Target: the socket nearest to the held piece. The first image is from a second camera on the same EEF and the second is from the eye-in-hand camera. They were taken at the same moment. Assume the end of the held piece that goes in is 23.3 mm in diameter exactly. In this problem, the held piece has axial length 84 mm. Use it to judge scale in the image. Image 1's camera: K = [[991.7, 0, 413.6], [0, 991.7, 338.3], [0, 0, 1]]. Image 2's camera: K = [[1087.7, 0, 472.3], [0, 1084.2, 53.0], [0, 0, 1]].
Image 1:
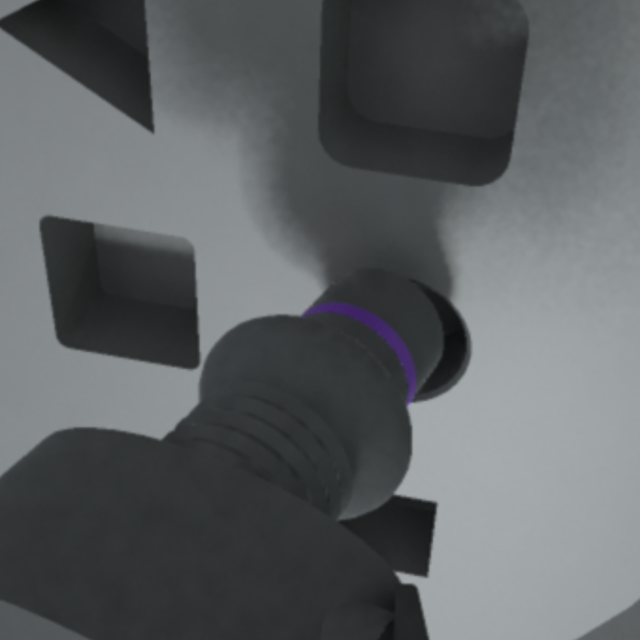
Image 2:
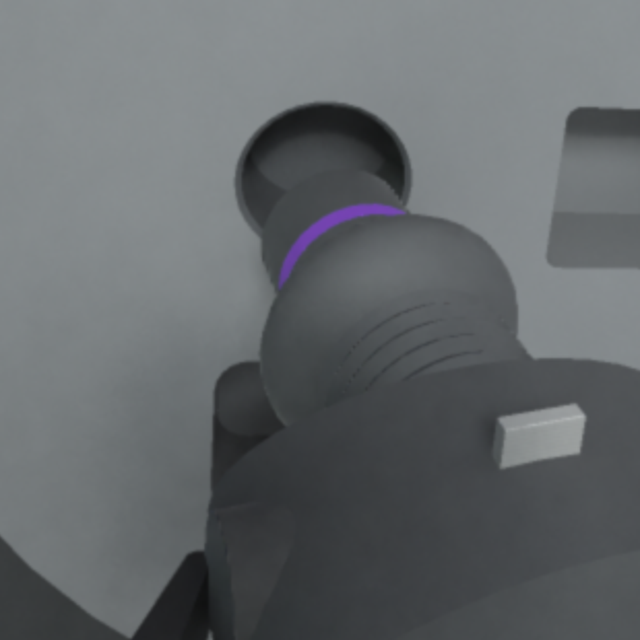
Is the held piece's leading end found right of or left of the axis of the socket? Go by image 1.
Left
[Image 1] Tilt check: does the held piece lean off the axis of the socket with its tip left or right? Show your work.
Tip at (385, 324)
50 mm back along its center line: (232, 503)
If it were straight, that would be at (311, 523)
The difference has a component of 82.2 px left
At about 7.3 px/mm, that's 82.2 / 7.3 = 11.3 mm
Its rear end leans asin(11.3 / 50) = 13° that way, so its tip points right
=> Right
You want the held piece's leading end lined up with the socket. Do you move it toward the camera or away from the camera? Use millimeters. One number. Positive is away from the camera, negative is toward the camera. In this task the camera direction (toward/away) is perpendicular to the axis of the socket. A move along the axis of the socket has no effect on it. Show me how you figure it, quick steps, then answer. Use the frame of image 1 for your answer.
Image 1: tip at (385, 324), socket at (396, 342)
Image 2: tip at (332, 233), socket at (324, 182)
Let g be the gap along the axis, d the offset away from image 1's camera, and s the offset to the right in image 1
s ≈ -3.0 mm
In image 1 it looks -2.3 mm out along the axis: 0.59 g + 0.81 d + 0.01 s = -2.3
In image 2 it looks 8.0 mm out along the axis: 0.45 g - 0.84 d - 0.3 s = 8.0
Solving: g = 4.5 mm, d = -6.1 mm
=> +6.1
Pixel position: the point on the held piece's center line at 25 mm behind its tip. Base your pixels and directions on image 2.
(382, 318)
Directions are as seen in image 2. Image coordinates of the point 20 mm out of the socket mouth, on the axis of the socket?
(329, 245)
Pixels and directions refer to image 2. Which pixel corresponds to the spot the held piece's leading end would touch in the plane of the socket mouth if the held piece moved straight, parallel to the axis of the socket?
(331, 219)
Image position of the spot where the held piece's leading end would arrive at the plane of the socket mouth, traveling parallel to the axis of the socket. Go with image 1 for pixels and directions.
(390, 311)
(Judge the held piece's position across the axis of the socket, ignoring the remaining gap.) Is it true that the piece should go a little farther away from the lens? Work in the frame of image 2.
No
